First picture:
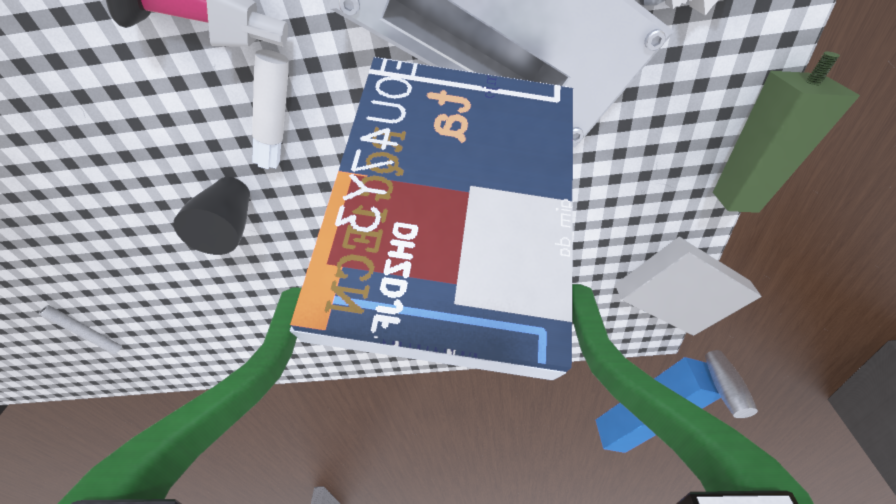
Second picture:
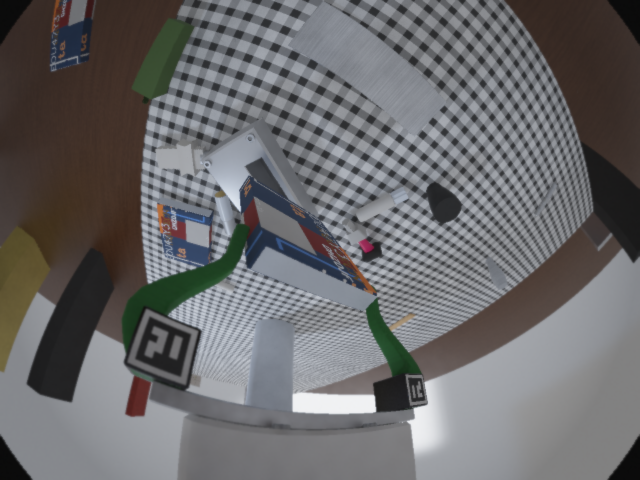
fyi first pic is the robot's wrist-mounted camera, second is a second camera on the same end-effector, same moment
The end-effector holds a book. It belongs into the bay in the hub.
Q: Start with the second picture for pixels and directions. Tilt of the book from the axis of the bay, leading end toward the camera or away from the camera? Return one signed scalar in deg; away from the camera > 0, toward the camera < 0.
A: 17

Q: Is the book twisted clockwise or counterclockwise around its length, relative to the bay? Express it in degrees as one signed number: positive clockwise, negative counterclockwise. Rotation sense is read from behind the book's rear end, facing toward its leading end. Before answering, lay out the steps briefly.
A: Across its leading end, its midline runs from (277, 209) to (285, 198)
Matched to the bay, that would run from (275, 207) to (287, 200)
So it's rolled about 24° counterclockwise
Final answer: -24

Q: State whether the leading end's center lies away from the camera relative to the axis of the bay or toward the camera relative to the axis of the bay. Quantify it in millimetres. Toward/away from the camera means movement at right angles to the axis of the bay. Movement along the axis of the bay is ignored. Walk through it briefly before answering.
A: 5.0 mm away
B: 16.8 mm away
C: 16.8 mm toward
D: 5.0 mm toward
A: The second picture: leading end at (281, 204), bay at (275, 196)
The first picture: leading end at (471, 85), bay at (479, 49)
Let g be the gap along the axis, d the offset away from the second picture's camera, and s the offset to the right in the second picture
s ≈ 5.6 mm
In the second picture it looks 4.7 mm out along the axis: 0.56 g + 0.83 d - 0.02 s = 4.7
In the first picture it looks 10.2 mm out along the axis: 0.31 g - 0.95 d + 0.08 s = 10.2
Solving: g = 16.0 mm, d = -5.0 mm
Final answer: D

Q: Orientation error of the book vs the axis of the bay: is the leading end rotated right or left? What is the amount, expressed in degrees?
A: Left, 15°

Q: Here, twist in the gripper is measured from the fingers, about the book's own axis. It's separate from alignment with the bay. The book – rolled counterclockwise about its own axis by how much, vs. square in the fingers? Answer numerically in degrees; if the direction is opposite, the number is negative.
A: -4
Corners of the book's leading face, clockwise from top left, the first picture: (376, 57), (570, 87), (560, 110), (378, 82)
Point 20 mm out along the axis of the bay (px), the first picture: (483, 69)
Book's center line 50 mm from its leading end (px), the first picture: (453, 203)
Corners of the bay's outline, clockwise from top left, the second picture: (244, 166), (261, 157), (303, 223), (288, 228)
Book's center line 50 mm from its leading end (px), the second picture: (297, 235)
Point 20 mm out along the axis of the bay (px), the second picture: (272, 210)
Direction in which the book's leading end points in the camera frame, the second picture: [-0.33, -0.50, 0.80]
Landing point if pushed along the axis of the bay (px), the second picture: (283, 193)
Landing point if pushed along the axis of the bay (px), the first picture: (469, 68)
